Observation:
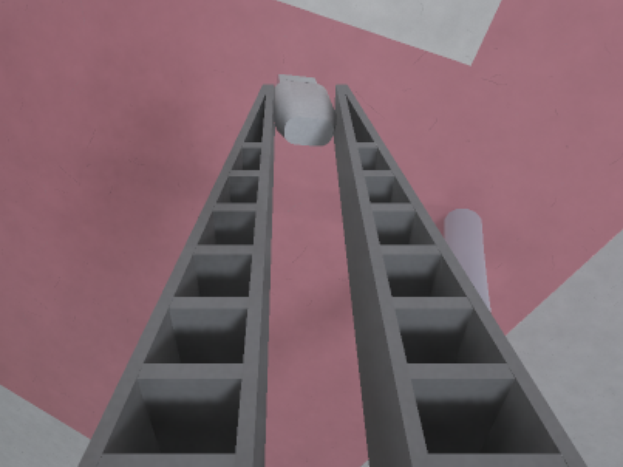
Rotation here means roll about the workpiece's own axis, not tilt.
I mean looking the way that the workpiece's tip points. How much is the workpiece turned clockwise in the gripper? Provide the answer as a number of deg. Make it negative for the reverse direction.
8.6
